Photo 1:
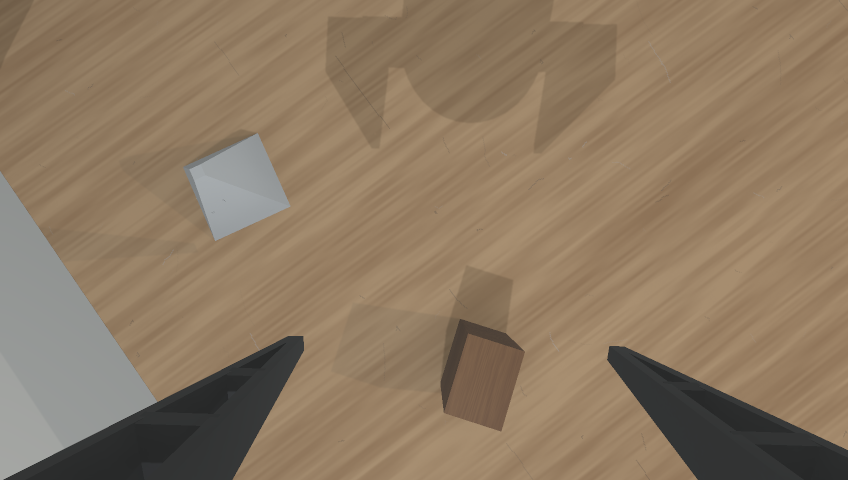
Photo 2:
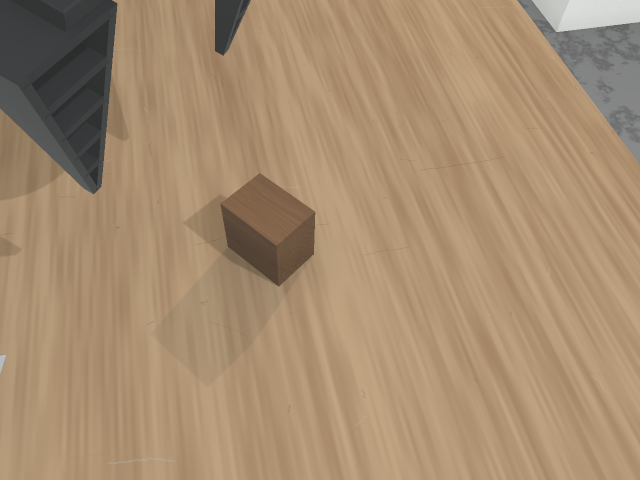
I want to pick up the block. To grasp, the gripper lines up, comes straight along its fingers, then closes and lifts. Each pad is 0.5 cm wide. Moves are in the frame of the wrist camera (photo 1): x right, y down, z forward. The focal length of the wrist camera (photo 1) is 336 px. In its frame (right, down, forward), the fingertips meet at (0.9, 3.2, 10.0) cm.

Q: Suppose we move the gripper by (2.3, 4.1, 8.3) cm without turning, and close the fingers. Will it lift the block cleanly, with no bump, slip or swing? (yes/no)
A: yes

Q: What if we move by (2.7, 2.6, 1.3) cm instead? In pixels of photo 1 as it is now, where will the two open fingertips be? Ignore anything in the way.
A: (396, 407) and (666, 416)

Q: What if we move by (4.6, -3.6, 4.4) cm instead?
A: (446, 227) and (658, 234)

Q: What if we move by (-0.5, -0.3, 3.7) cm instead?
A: (324, 308) and (547, 315)

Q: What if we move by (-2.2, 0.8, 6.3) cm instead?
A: (304, 319) and (491, 325)
